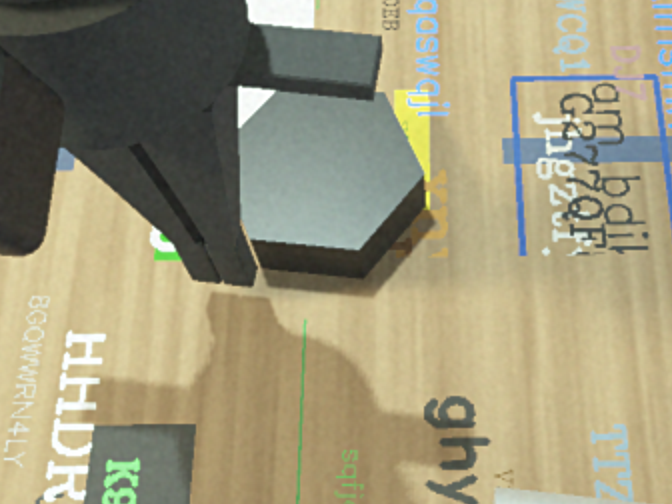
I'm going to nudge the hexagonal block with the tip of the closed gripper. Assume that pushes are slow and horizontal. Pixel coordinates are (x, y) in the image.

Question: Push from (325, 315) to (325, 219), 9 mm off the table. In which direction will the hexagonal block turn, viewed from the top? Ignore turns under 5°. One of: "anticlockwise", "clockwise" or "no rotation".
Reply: no rotation
